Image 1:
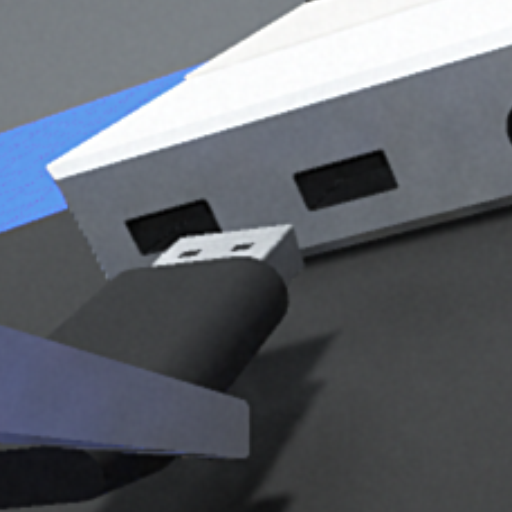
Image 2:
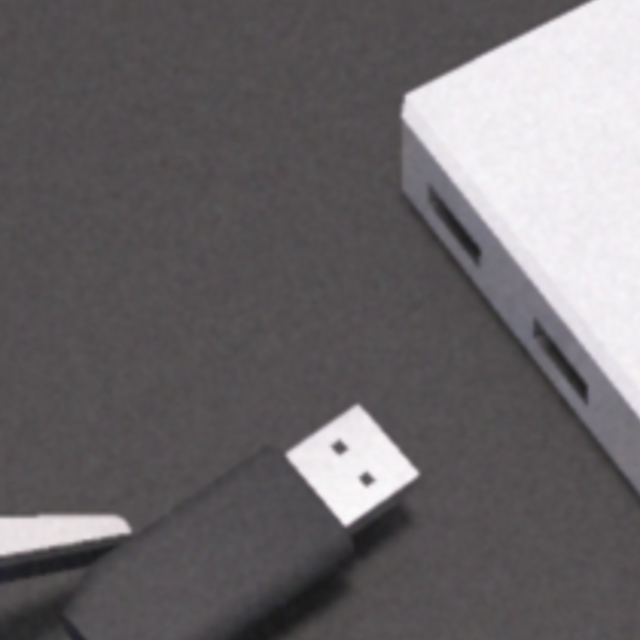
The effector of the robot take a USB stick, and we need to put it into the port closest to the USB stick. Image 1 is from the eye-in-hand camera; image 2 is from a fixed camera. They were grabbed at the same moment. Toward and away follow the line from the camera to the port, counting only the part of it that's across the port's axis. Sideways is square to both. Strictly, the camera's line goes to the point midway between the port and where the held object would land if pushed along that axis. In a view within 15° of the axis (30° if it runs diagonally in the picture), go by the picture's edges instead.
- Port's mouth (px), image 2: (560, 361)
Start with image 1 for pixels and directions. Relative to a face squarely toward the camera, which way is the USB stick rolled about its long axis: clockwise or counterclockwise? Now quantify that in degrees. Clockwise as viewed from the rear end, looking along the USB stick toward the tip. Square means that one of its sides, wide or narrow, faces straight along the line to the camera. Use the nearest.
Clockwise, 35°
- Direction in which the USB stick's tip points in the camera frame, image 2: [0.76, -0.50, 0.42]
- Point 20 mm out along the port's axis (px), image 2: (425, 434)
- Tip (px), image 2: (387, 446)
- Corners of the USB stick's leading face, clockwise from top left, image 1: (179, 237), (293, 223), (305, 266), (193, 279)
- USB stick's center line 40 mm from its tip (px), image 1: (65, 439)
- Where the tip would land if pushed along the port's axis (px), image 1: (338, 165)
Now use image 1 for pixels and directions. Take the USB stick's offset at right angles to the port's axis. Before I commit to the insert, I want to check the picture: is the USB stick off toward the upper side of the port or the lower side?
It's off toward the upper side in the picture.
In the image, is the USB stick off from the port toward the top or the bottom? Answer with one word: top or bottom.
top
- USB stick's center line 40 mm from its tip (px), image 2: (127, 626)
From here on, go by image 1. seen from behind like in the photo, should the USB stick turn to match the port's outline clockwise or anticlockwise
anticlockwise
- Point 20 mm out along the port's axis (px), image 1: (273, 247)
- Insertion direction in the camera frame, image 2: [0.84, -0.42, 0.35]
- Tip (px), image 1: (242, 252)
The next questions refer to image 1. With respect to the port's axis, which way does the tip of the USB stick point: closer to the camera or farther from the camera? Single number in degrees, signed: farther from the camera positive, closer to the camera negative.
+7
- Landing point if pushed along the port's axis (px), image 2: (561, 353)
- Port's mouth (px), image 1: (345, 181)
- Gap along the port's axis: 25.5 mm
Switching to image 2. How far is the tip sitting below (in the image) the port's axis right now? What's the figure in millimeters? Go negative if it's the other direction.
-0.8
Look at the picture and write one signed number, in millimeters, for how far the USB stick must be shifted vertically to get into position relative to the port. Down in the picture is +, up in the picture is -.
+0.8 mm
